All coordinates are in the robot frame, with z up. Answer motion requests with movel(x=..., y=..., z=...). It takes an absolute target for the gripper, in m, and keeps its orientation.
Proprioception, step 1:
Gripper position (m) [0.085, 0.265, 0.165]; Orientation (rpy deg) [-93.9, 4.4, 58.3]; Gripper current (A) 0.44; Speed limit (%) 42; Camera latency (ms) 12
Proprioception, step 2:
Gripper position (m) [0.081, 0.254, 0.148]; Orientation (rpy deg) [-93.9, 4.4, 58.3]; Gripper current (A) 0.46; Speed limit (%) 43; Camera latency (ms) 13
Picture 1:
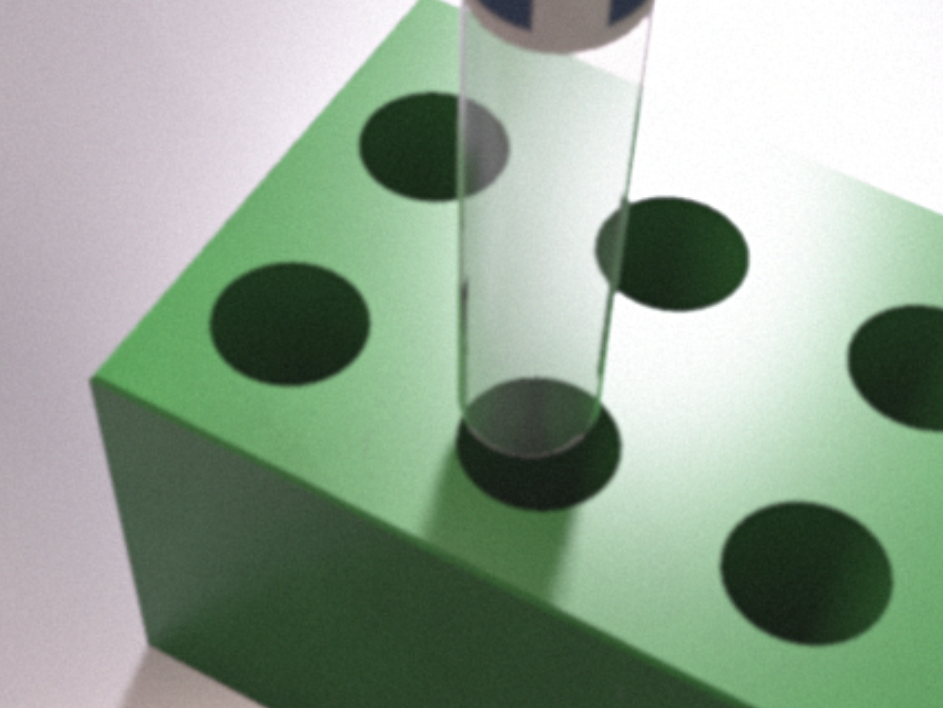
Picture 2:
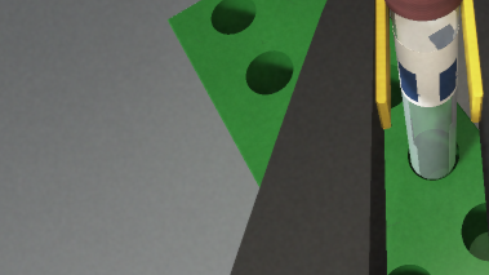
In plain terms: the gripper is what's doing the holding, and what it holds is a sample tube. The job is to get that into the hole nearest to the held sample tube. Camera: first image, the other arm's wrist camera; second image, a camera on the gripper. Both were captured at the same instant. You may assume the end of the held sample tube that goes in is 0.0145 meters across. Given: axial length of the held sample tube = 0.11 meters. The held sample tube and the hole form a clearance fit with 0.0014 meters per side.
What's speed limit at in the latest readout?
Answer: 43%
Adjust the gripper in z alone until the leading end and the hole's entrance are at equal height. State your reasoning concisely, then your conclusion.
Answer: Now at [0.081, 0.254, 0.148]
Move by [0.000, 0.000, -0.004]
x: 0.081 + 0.000 = 0.081
y: 0.254 + 0.000 = 0.254
z: 0.148 - 0.004 = 0.144
=> movel(x=0.081, y=0.254, z=0.144)
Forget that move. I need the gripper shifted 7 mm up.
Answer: movel(x=0.081, y=0.254, z=0.155)
